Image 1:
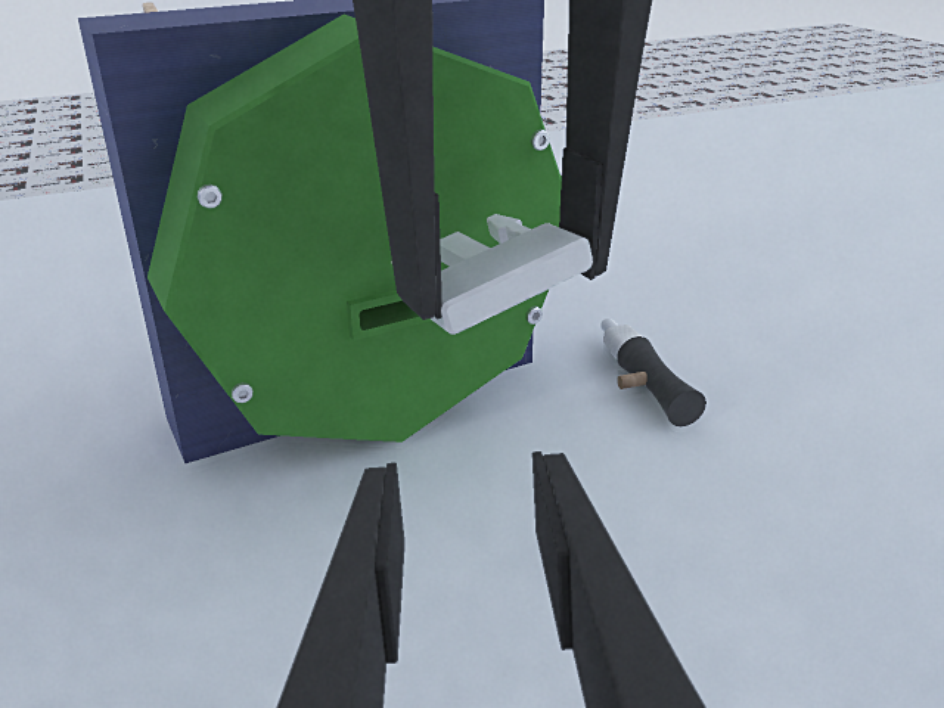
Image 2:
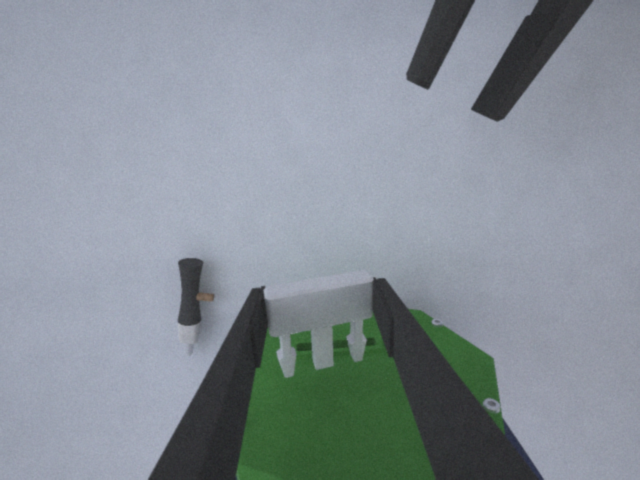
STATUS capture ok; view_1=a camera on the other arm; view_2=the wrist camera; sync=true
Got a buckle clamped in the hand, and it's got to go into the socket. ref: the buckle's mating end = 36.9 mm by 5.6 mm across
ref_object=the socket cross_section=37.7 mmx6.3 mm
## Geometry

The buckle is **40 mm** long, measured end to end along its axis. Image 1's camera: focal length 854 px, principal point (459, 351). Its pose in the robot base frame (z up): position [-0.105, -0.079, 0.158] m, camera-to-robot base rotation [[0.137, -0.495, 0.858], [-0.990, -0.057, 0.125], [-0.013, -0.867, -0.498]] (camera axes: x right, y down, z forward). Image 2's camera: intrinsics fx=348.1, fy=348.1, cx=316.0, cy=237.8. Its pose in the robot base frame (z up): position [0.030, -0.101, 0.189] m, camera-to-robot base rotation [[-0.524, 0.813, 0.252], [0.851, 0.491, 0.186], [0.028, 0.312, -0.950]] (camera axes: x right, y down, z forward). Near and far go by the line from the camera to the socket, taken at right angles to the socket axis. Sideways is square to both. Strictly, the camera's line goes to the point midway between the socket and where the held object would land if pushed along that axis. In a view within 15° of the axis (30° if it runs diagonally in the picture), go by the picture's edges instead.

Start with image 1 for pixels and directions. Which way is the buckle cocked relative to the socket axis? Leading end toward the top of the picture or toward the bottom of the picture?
Down
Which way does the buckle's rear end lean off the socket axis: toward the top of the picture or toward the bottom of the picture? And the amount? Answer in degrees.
Up, 3 degrees
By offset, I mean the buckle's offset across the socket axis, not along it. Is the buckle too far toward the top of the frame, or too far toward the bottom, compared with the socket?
Too far toward the top
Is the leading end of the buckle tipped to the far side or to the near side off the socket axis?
Far side
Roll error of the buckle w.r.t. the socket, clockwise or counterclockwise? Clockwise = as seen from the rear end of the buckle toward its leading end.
Counterclockwise
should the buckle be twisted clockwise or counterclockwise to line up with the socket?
clockwise
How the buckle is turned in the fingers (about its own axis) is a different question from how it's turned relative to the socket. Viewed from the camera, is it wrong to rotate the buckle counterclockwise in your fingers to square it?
Yes
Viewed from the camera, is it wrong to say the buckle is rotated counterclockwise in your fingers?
No
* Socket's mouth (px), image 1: (421, 306)
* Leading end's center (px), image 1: (448, 245)
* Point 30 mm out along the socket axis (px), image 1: (472, 352)
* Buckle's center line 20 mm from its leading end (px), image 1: (481, 264)
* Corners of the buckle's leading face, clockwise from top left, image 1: (391, 260), (497, 213), (502, 231), (397, 279)
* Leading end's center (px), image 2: (323, 363)
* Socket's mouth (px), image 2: (336, 344)
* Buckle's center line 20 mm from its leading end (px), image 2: (321, 325)
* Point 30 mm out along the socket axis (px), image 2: (332, 287)
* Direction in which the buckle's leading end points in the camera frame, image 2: [0.04, 0.91, 0.42]
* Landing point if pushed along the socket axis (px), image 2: (323, 371)
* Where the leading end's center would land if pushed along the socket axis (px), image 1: (441, 240)
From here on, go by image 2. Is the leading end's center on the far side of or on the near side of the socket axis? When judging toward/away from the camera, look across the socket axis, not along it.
Near side
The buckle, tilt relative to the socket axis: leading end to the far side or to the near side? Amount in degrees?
Far side, 6 degrees
